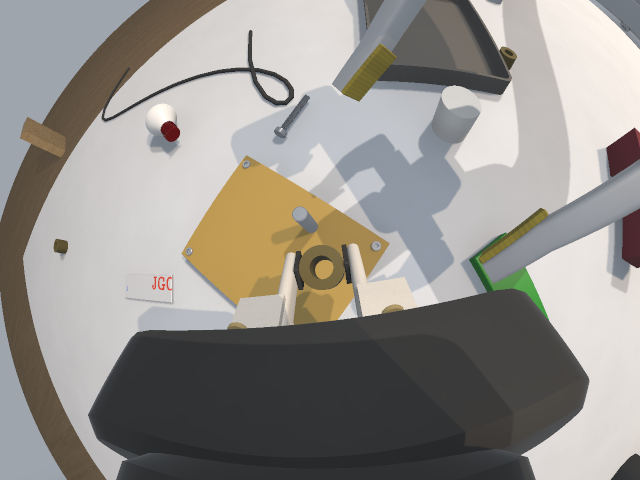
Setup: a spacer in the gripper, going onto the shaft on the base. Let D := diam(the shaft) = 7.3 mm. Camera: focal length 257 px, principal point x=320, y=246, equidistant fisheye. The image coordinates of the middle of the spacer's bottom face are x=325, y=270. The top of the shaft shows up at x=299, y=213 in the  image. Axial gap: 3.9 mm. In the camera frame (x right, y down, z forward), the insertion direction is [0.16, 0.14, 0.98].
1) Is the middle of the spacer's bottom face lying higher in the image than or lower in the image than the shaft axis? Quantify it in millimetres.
26.3 mm lower

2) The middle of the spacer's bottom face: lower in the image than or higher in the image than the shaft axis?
lower

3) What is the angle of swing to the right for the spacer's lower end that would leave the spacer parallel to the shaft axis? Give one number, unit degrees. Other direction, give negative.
+4
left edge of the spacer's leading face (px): x=305, y=270
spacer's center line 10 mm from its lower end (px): x=323, y=268
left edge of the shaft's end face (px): x=292, y=213
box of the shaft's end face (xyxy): [292, 207, 305, 220]
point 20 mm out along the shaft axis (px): x=286, y=200
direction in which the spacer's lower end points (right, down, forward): [0.10, 0.15, 0.98]
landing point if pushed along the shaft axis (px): x=326, y=270
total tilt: 4 degrees
